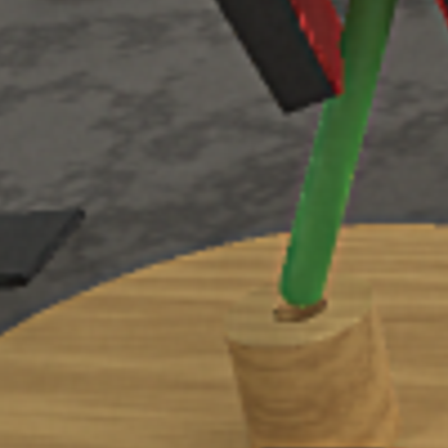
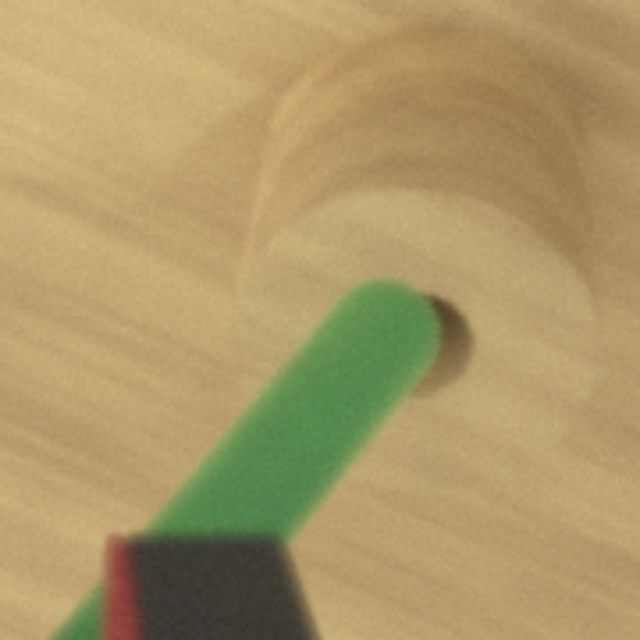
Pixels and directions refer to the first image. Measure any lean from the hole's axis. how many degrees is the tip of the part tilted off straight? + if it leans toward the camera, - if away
+4.5°
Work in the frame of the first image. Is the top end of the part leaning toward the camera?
No
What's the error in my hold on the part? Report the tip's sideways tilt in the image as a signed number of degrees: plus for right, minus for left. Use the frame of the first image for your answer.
-24.4°
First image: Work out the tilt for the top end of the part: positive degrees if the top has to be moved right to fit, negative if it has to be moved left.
-24.4°
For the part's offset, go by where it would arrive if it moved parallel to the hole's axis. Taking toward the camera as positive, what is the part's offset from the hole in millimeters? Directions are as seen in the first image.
4.0 mm
